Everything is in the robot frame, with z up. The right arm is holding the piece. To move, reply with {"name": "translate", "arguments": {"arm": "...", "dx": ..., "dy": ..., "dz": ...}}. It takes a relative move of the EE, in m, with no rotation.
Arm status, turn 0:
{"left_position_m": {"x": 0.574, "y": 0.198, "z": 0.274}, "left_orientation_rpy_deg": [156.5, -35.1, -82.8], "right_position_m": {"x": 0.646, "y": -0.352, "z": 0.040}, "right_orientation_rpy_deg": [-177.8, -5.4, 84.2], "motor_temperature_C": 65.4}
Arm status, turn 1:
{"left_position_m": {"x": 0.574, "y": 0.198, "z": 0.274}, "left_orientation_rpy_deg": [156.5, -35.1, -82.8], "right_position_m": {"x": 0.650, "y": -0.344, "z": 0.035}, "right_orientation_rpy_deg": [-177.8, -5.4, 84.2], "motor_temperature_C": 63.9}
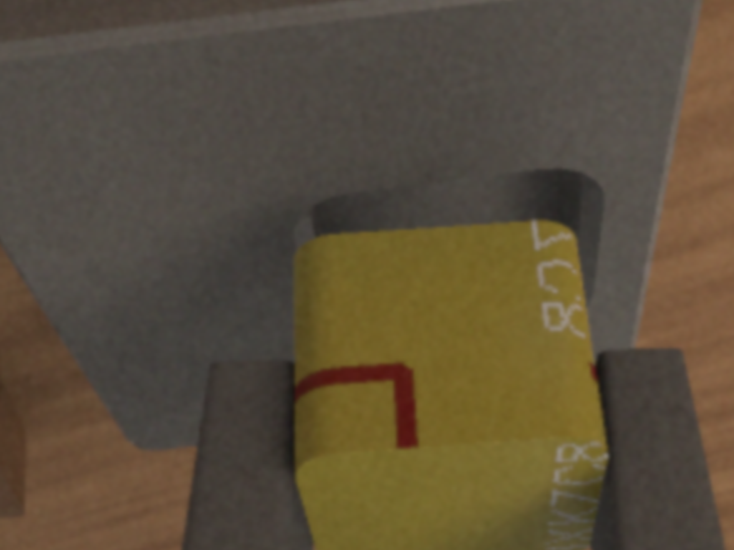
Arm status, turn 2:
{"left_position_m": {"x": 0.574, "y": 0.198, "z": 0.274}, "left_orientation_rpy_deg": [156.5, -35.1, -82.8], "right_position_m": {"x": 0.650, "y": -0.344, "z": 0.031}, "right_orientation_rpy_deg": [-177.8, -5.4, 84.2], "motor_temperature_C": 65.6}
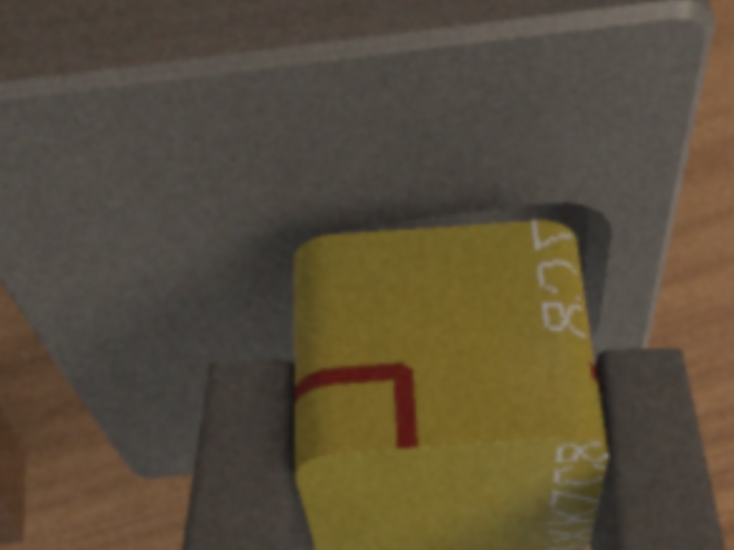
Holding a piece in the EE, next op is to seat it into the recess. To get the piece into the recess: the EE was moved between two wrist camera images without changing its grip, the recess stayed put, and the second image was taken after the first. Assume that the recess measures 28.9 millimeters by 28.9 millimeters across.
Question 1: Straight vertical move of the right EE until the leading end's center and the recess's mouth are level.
{"name": "translate", "arguments": {"arm": "right", "dx": 0.000, "dy": 0.000, "dz": -0.006}}

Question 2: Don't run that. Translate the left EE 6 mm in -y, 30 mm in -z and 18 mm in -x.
{"name": "translate", "arguments": {"arm": "left", "dx": -0.018, "dy": -0.006, "dz": -0.030}}

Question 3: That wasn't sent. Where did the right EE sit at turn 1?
{"x": 0.650, "y": -0.344, "z": 0.035}

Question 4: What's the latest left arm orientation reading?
[156.5, -35.1, -82.8]
